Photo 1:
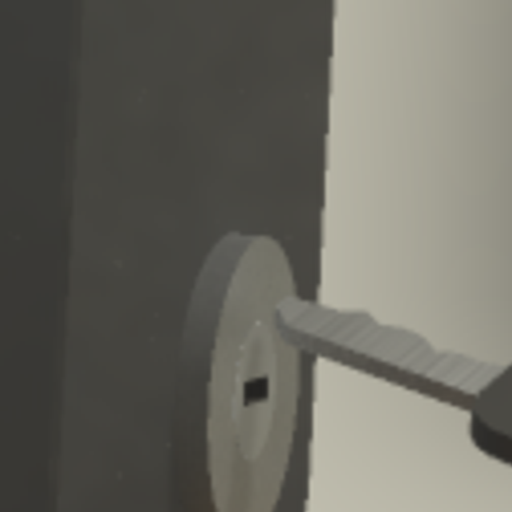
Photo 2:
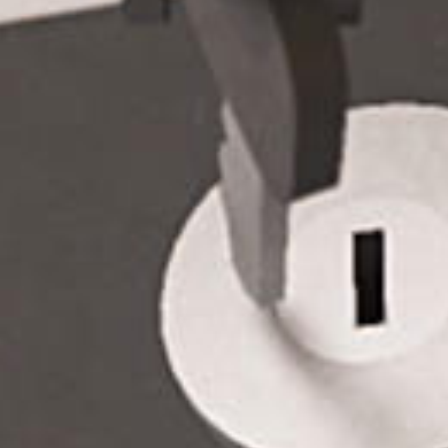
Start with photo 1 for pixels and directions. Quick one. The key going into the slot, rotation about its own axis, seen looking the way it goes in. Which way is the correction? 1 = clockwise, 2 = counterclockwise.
1
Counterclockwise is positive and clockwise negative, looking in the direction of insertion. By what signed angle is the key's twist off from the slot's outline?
+21°
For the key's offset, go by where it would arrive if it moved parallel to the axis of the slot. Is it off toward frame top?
Yes
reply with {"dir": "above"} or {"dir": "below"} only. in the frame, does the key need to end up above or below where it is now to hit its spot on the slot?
{"dir": "below"}
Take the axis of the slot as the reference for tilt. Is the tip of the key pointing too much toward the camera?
No
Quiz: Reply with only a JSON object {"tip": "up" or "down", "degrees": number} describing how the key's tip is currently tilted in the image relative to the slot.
{"tip": "up", "degrees": 15}
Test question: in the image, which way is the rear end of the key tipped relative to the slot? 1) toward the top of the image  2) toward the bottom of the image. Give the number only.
2
